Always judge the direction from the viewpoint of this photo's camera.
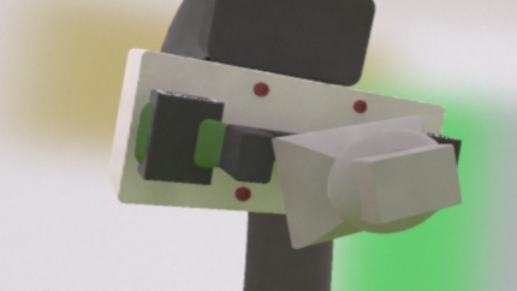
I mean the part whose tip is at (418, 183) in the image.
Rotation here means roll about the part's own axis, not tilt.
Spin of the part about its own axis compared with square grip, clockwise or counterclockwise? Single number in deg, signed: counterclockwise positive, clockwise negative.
18
